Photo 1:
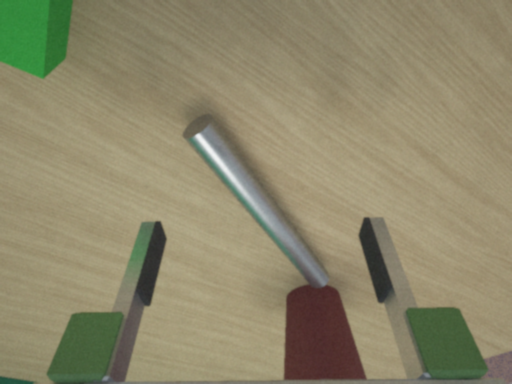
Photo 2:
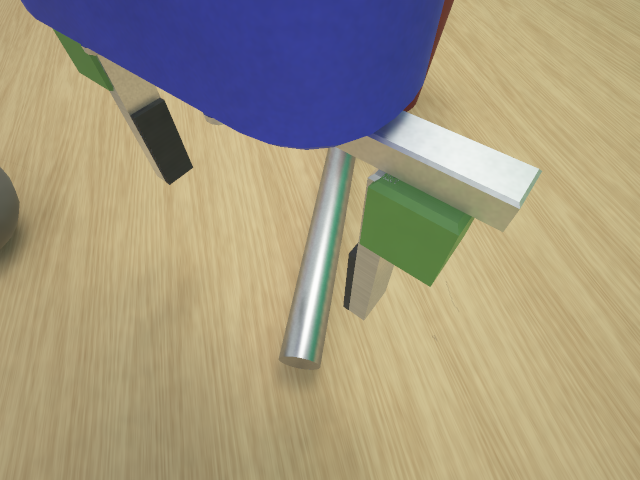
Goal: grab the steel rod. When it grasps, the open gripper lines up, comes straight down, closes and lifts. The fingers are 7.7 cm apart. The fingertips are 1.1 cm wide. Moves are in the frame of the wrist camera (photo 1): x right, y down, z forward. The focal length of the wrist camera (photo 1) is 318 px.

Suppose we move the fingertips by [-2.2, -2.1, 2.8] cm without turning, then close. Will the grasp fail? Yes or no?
Yes
